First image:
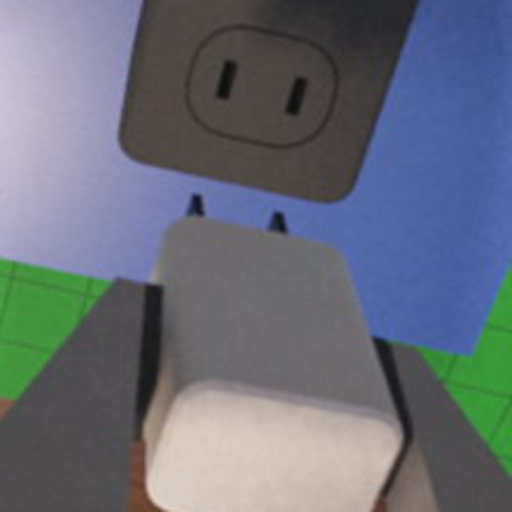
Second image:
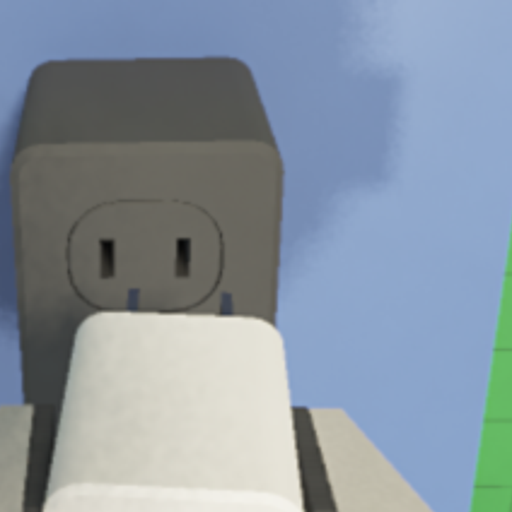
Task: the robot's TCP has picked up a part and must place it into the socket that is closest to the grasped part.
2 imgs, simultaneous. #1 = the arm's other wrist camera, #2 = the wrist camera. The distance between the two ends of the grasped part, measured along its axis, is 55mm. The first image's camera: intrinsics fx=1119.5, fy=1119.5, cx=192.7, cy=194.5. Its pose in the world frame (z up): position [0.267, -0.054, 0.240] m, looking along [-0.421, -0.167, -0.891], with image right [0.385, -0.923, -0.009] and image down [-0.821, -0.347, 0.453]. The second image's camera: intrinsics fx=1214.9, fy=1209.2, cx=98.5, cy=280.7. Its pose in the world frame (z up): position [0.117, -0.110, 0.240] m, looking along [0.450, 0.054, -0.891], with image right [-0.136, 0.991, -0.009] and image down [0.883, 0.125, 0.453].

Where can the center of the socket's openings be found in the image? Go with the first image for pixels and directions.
(261, 88)

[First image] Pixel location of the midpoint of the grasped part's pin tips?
(231, 219)

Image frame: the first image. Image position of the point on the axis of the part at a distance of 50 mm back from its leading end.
(270, 438)

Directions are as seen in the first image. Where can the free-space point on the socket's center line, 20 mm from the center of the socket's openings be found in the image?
(267, 134)

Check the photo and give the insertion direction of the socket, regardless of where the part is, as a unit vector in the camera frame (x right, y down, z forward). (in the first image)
[0.01, -0.45, 0.89]

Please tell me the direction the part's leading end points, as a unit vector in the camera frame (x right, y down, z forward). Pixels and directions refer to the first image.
[-0.05, -0.47, 0.88]

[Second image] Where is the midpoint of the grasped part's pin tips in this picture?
(179, 309)

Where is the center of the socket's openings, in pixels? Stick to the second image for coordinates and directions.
(145, 258)

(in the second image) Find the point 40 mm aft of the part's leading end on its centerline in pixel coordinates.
(173, 480)

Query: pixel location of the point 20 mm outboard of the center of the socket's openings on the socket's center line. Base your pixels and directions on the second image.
(148, 315)

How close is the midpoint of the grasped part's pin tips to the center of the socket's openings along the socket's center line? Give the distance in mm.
34.5 mm

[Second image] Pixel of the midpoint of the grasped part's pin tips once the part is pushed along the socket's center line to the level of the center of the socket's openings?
(168, 210)

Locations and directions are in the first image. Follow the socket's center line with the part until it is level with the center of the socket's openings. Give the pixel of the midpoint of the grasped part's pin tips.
(227, 128)

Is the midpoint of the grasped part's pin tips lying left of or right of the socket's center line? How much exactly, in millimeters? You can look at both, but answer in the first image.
left, 6.6 mm

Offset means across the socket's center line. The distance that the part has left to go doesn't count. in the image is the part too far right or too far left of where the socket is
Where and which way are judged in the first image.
too far left

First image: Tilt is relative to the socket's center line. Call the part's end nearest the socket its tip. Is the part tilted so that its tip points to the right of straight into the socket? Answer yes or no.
no

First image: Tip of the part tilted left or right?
Left

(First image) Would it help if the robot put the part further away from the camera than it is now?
No

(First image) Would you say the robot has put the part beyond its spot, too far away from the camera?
Yes

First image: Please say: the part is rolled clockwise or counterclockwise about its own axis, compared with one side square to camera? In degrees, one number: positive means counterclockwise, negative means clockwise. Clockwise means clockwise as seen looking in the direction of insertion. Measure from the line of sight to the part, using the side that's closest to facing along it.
-25
